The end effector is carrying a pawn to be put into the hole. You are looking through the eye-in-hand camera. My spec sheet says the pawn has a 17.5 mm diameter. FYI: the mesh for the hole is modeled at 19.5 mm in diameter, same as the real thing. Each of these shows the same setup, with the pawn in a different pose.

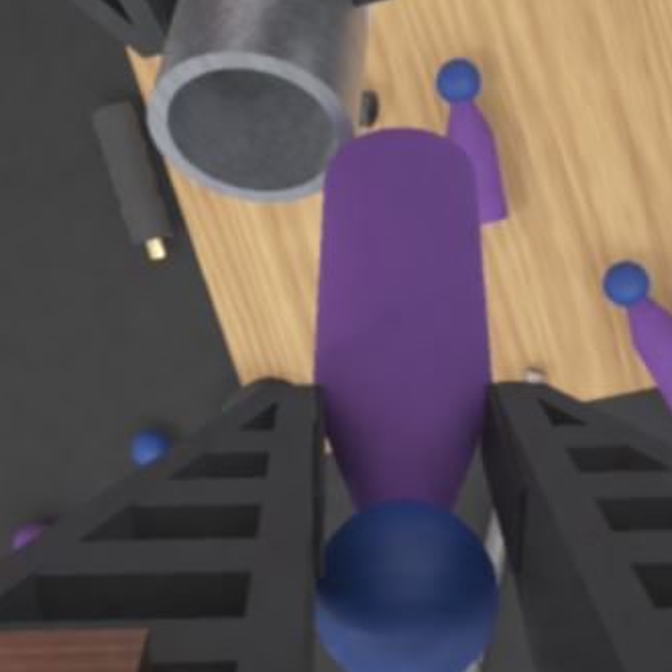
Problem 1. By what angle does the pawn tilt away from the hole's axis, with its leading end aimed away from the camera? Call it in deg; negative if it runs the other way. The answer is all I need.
5
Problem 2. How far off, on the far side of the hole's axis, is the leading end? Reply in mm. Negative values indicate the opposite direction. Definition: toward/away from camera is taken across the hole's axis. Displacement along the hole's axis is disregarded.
1.3
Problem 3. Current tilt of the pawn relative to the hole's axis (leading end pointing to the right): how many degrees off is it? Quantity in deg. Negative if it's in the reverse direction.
-4
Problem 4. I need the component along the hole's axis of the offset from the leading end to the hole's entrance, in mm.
2.7

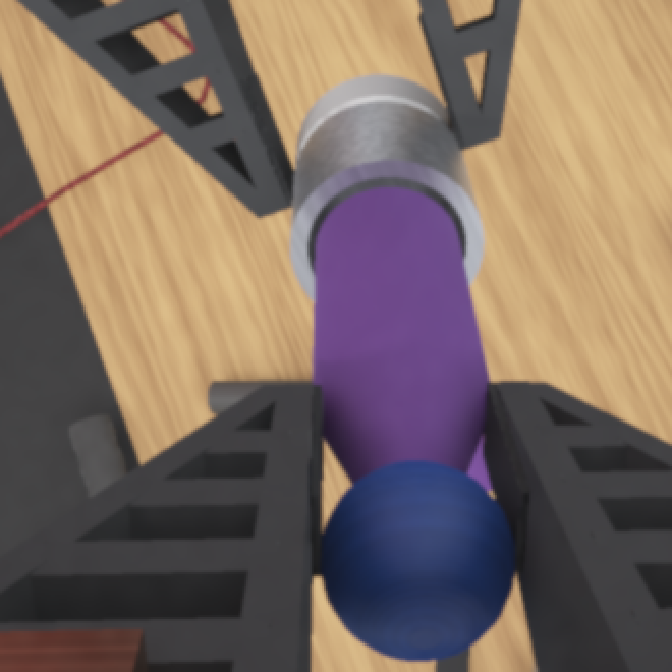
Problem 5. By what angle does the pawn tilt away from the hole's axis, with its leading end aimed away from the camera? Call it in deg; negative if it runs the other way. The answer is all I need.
0
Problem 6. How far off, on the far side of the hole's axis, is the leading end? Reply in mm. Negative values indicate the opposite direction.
0.0
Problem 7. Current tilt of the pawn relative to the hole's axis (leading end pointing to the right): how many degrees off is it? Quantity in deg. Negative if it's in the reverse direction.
0
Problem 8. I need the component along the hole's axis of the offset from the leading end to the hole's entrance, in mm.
0.1

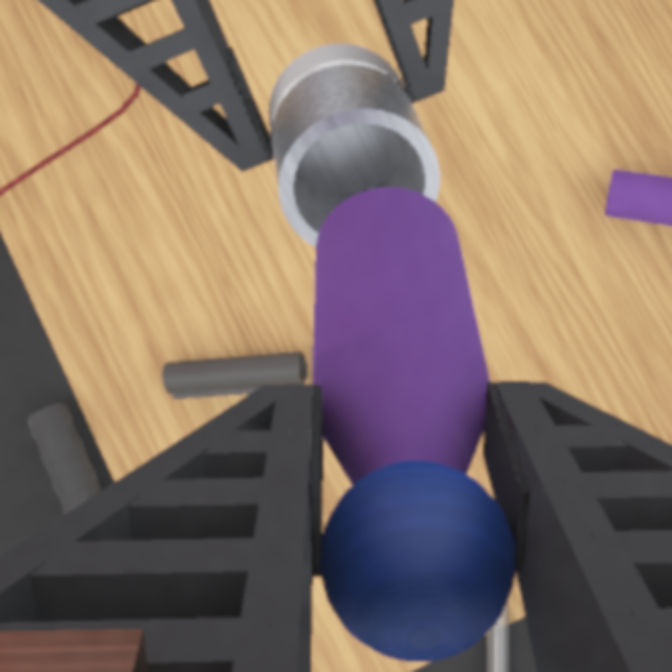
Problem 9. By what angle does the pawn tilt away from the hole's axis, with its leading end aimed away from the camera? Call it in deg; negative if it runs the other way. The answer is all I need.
2
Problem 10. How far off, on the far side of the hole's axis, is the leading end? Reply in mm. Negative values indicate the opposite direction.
-3.9
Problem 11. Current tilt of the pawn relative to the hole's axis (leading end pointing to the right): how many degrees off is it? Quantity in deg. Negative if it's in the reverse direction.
6
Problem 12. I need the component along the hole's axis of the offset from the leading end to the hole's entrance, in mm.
25.6

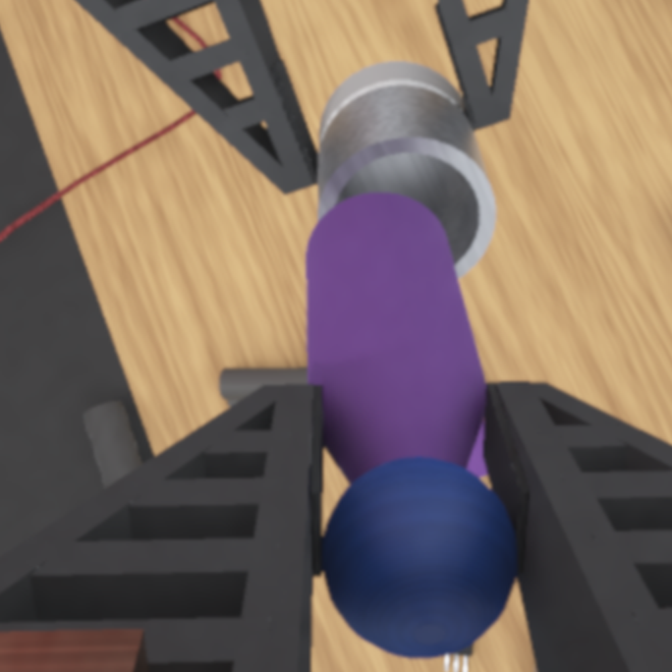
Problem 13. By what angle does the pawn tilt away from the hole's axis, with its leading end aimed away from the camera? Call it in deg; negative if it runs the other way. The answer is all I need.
1
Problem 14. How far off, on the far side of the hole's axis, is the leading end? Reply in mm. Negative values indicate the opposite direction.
-1.7
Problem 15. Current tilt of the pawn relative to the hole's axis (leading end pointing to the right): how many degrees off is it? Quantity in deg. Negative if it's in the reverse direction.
-2
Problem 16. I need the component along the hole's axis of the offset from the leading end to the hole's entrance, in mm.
11.0

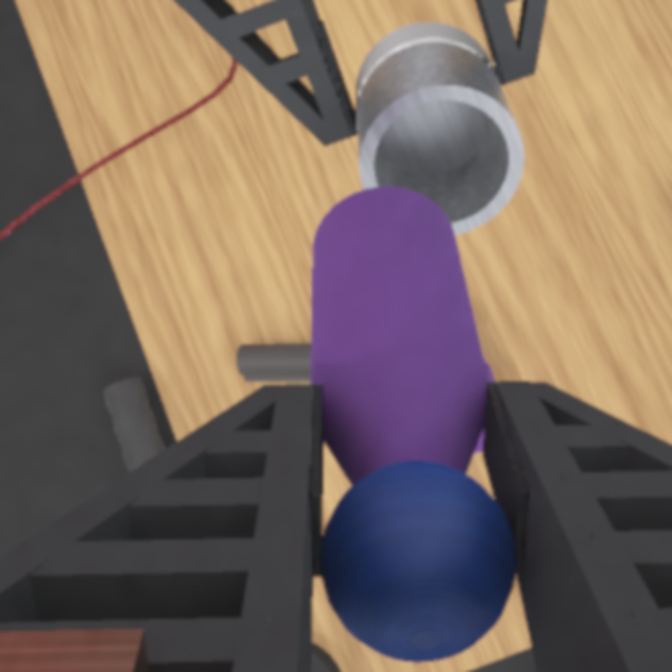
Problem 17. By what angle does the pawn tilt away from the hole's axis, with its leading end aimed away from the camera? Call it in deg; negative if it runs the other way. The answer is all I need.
0
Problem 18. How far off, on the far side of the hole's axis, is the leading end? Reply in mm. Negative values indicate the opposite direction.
-2.2
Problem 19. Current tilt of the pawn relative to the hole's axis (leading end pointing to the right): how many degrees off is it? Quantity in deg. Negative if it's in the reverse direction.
0
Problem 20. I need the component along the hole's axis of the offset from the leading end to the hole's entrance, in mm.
25.0

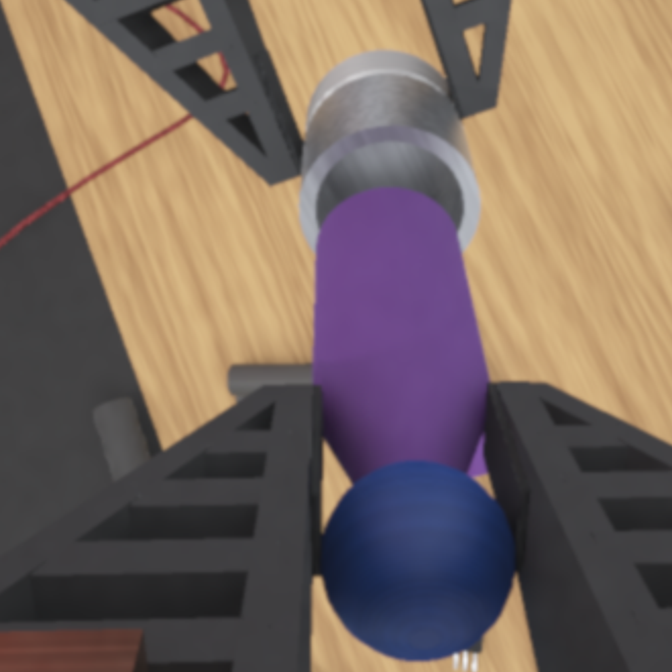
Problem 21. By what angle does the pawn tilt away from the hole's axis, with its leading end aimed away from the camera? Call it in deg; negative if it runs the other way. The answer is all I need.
0
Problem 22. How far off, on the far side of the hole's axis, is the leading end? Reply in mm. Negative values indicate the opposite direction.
-0.1
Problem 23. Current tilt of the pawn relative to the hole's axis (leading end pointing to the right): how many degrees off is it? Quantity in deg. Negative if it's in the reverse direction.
-1
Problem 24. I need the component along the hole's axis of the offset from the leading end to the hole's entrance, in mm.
10.1

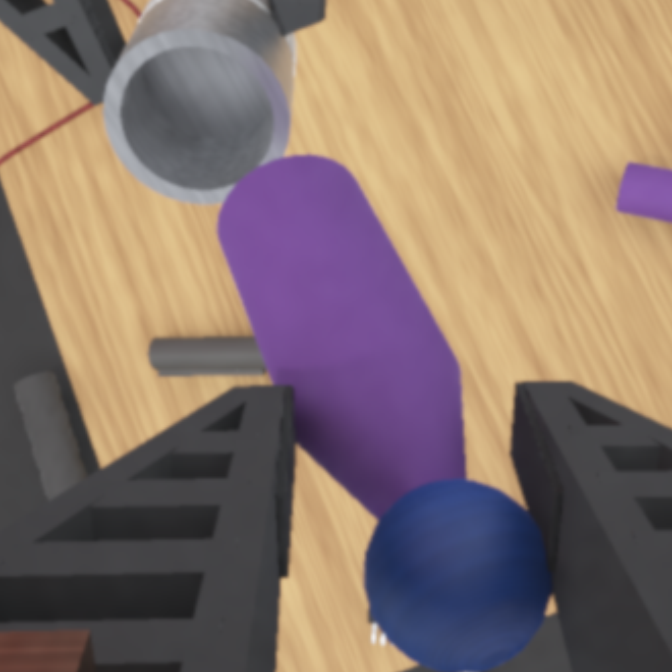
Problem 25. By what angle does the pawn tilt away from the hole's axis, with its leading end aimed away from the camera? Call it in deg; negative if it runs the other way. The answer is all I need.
-7
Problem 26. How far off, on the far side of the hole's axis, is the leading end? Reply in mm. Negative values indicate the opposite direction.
1.5
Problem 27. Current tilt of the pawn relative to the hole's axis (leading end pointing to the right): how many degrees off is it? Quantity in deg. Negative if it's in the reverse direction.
-20
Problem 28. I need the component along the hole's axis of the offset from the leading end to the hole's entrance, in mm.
17.4

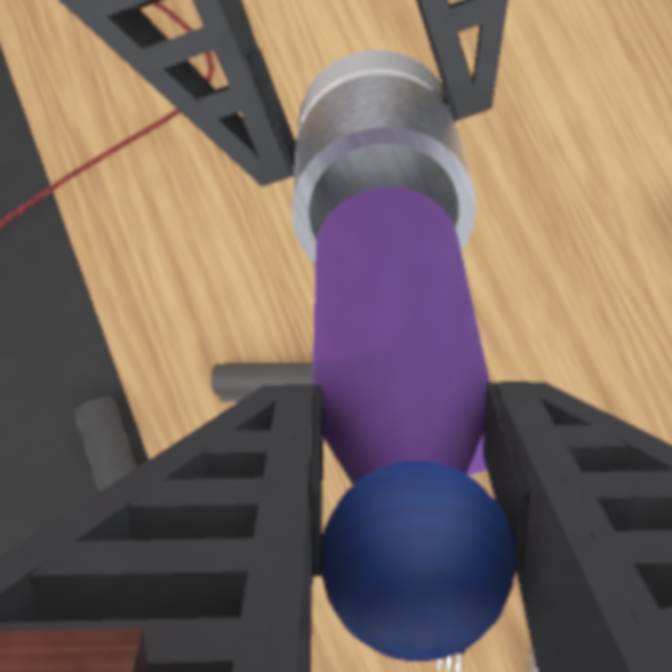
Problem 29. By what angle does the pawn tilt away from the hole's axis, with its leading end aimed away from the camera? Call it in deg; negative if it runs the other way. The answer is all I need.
0
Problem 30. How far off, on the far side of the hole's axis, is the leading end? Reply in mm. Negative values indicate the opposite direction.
0.4
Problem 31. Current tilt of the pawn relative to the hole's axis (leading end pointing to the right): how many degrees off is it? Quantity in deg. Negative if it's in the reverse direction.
0
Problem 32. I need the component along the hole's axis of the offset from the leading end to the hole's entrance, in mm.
8.6
